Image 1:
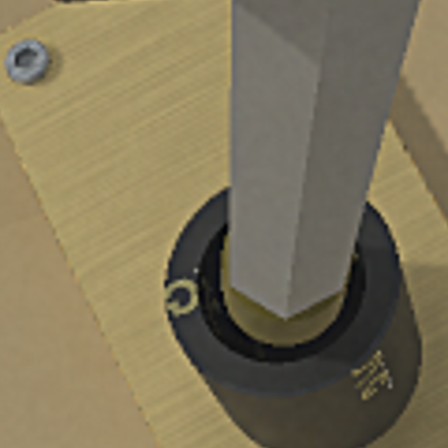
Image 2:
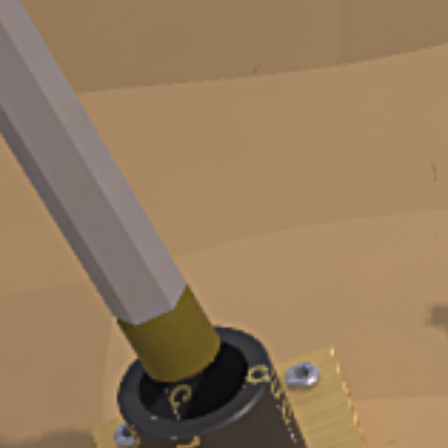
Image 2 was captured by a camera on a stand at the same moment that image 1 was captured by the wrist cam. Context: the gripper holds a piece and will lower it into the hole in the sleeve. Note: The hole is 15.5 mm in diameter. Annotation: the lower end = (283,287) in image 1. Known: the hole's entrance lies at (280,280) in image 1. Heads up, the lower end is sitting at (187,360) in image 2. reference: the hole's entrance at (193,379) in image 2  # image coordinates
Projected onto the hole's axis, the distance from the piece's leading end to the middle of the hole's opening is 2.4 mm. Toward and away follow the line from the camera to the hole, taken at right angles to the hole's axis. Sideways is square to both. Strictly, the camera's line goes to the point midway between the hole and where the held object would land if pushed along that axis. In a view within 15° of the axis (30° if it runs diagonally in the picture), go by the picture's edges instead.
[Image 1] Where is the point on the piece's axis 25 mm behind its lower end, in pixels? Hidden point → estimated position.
(293,210)
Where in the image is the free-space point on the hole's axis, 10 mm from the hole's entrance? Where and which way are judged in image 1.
(263,241)
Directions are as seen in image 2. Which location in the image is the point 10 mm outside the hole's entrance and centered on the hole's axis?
(171,331)
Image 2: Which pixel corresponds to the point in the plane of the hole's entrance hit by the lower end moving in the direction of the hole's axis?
(192,371)
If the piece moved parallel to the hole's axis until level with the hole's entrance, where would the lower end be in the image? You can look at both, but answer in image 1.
(287,295)
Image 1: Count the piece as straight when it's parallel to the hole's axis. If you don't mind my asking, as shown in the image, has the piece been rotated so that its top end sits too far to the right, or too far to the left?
Its top end sits 7° too far to the right.
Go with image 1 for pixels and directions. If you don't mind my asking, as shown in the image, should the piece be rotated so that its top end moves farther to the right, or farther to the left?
Its top end should move 7° farther to the left.
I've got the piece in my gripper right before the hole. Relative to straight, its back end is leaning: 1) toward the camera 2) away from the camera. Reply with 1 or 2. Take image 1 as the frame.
1
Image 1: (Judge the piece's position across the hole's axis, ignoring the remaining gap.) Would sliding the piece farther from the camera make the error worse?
No
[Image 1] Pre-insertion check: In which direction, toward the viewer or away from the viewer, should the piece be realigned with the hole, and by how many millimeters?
Away from the viewer, 2 mm
